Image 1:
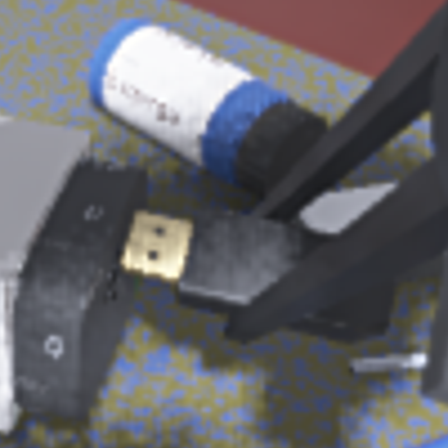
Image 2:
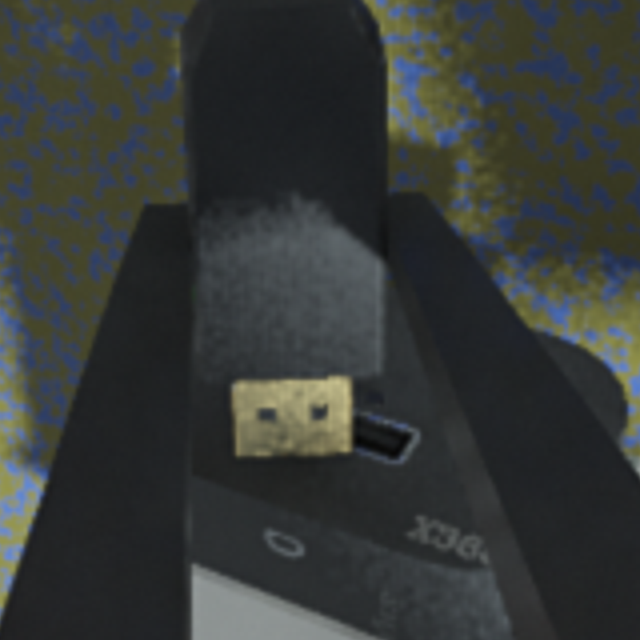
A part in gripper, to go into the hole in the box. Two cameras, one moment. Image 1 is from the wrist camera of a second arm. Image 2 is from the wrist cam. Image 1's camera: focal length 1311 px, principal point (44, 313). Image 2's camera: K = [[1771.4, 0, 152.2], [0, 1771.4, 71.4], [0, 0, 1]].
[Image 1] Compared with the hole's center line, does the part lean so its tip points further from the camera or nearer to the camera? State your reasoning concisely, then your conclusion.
If it were straight, the part would be seen about 80° from end-on
It's seen about 82° from end-on
Its rear end leans 82 - 80 = 2° further from the camera, so its tip points nearer to the camera
So: Nearer
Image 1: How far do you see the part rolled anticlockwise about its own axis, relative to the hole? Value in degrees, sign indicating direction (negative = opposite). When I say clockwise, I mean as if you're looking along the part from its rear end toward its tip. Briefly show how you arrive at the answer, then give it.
Across its tip, its midline runs from (121, 269) to (136, 215)
Matched to the hole, that would run from (121, 259) to (136, 224)
So it's rolled about 31° anticlockwise
So: 31
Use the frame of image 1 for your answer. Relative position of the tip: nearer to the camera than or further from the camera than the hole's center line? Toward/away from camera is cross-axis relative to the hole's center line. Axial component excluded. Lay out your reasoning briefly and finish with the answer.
Image 1: tip at (129, 241), hole at (114, 276)
Image 2: tip at (292, 442), hole at (353, 429)
Let g be the gap along the axis, d the offset away from image 1's camera, and s the offset downward in image 1
s ≈ -7.5 mm
In image 1 it looks 1.6 mm out along the axis: 0.98 g + 0.18 d = 1.6
In image 2 it looks -1.3 mm out along the axis: 0.73 g + 0.62 d + 0.28 s = -1.3
Solving: g = 1.8 mm, d = -0.8 mm
So: Nearer
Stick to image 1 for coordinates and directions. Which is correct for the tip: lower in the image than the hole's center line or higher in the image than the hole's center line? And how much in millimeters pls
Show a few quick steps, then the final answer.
Tip at (129, 241), hole at (114, 276)
Gap along the axis ≈ 1.8 mm
Pushed straight in, it lands at (120, 240)
Its miss has a component of 37.0 px toward the top of the picture
Scale that way ≈ 4.95 px/mm
Offset = 37.0 / 4.95 = 7.5 mm
So: Higher, 7.5 mm
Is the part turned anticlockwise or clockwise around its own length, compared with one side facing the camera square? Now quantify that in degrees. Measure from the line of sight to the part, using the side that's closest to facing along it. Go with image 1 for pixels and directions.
Unclear from this view: somewhere between 29° clockwise and 7° anticlockwise. A closer look or another angle would help.
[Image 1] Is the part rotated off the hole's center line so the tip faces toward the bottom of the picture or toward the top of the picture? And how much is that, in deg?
Up, 1°
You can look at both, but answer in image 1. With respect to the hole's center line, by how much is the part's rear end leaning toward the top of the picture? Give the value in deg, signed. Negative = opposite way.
-1
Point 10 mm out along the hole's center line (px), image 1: (162, 286)
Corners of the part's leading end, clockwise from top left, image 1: (136, 210), (137, 219), (122, 272), (121, 265)
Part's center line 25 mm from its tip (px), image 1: (251, 269)
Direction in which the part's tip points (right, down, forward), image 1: [-0.96, -0.23, 0.19]
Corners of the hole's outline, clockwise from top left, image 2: (312, 398), (416, 433), (397, 462), (292, 425)
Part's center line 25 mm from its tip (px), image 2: (286, 244)
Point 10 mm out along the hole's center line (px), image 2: (352, 357)
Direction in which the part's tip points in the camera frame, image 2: [0.06, 0.88, 0.48]
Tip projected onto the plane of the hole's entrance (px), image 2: (292, 454)
